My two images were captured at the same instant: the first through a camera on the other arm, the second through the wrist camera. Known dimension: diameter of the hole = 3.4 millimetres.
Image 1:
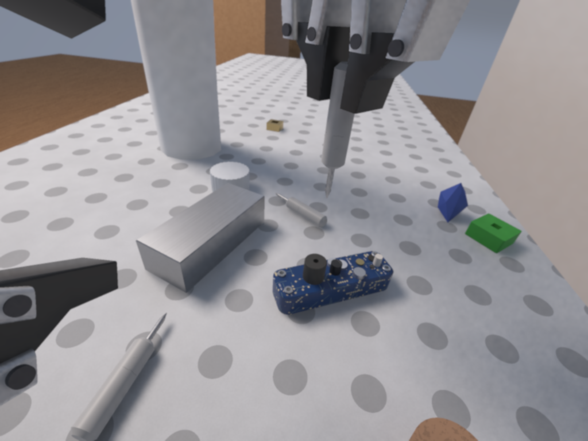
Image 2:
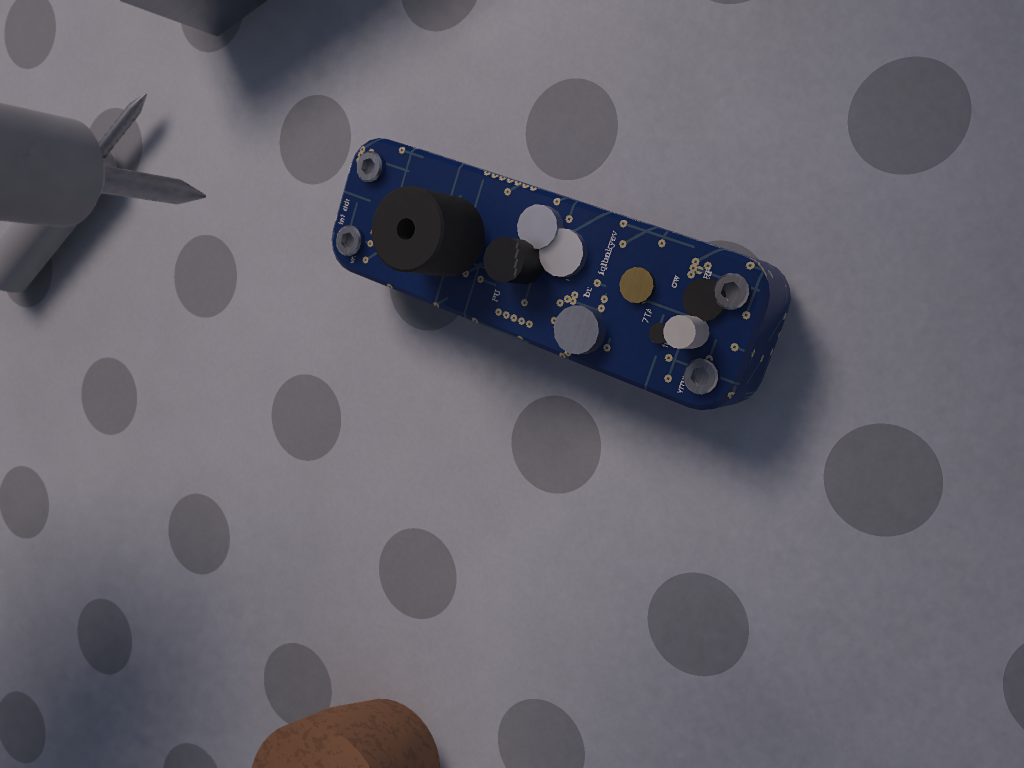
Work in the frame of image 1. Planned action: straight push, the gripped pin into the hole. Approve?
Yes. It's lined up and straight, so slide it straight in.
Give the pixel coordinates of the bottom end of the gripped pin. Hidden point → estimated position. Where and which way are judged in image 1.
(326, 198)
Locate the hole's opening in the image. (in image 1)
(315, 260)
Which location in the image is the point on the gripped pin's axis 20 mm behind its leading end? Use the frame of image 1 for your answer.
(332, 162)
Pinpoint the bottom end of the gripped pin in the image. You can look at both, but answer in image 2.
(204, 196)
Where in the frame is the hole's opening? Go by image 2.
(405, 229)
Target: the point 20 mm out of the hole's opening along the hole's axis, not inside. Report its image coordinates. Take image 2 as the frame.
(329, 216)
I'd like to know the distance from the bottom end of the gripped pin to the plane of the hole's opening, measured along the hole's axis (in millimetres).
44.8
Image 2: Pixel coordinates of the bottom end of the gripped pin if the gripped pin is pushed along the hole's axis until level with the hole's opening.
(405, 229)
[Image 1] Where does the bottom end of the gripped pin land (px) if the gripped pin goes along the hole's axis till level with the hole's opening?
(316, 260)
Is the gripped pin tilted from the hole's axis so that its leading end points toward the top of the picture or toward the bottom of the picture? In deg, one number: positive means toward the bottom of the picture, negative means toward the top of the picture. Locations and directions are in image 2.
0
